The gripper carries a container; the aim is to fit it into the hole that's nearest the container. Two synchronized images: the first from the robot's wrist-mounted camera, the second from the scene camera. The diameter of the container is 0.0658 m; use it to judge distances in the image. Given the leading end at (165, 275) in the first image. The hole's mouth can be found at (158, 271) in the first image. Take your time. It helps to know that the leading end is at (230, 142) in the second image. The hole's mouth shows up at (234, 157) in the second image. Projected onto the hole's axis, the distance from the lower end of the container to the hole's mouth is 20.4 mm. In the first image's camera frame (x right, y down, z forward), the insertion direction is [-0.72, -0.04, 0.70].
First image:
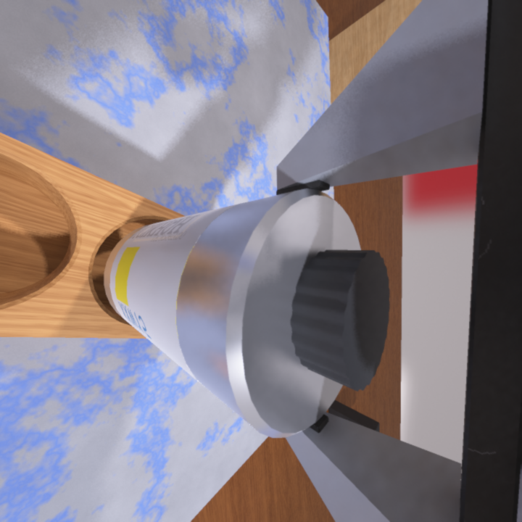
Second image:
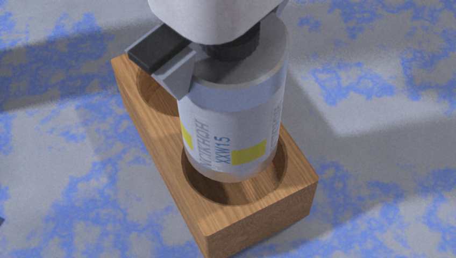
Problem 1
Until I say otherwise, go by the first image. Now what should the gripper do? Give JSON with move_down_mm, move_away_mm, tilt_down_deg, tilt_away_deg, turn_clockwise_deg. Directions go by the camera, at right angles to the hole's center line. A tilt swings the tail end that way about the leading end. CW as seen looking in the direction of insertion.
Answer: {"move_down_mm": -1.7, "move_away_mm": 2.5, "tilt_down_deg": 0, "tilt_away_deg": 0, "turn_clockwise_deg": 0}
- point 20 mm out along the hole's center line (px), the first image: (170, 273)
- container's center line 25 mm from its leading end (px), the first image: (183, 279)
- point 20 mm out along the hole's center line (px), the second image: (234, 144)
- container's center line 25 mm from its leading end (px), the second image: (230, 123)
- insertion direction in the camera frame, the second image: [0.01, 0.53, 0.85]
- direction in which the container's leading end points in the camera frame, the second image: [0.01, 0.53, 0.85]
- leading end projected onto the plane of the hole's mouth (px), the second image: (230, 156)
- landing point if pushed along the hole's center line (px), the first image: (154, 273)
